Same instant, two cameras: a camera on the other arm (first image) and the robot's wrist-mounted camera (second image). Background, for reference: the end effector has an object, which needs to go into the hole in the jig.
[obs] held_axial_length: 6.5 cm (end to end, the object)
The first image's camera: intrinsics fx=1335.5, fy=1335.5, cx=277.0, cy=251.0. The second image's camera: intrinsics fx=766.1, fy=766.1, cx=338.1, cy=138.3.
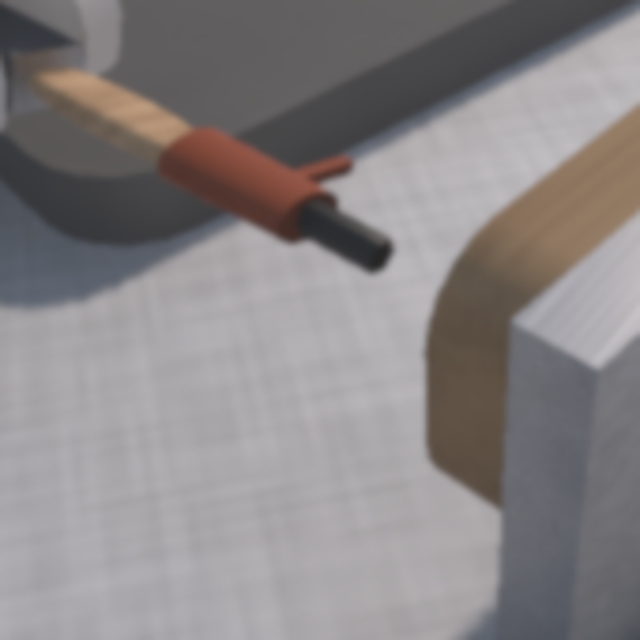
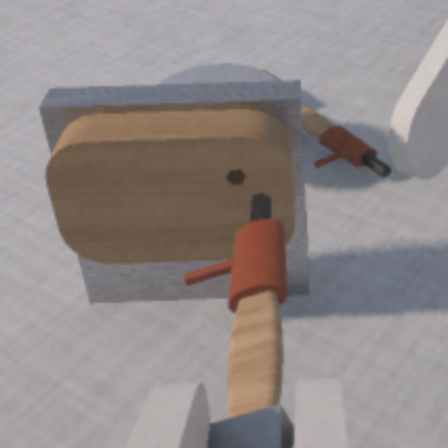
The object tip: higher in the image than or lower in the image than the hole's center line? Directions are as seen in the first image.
Lower

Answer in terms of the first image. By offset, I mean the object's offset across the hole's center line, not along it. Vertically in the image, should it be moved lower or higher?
Higher

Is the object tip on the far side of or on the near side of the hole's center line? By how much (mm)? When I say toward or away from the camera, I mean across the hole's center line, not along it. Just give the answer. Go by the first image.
4 mm to the near side

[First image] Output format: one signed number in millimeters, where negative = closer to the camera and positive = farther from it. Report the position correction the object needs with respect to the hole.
4

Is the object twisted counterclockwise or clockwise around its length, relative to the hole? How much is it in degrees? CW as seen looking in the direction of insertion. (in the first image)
Can't tell exactly from this view: somewhere between 4.0° clockwise and 25.0° counterclockwise. A closer look or another angle would help.

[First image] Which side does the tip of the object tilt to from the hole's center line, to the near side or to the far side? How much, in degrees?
1.0° to the far side

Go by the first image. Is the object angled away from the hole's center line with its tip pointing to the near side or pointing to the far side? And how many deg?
1.0° to the far side

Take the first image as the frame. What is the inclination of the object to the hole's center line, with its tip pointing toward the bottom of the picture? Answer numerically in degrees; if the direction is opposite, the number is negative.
-1.1

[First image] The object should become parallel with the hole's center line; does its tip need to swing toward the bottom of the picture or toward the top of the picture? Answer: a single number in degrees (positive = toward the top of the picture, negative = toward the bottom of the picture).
-1.1
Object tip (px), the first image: [382, 256]
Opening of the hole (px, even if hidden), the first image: [503, 286]
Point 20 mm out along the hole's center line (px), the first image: [331, 193]
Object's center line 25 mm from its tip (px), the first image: [184, 150]
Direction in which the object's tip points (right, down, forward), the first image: [0.72, 0.41, -0.56]
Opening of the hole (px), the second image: [236, 177]
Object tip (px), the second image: [261, 200]
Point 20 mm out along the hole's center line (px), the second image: [227, 250]
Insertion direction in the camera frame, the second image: [-0.04, -0.54, 0.84]
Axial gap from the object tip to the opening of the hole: 9 mm
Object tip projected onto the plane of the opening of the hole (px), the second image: [263, 169]
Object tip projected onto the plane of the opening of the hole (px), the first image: [465, 303]

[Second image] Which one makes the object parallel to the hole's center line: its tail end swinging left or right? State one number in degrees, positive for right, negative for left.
-1.4

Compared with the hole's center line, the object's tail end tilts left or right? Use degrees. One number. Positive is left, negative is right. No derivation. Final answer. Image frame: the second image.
-1.4
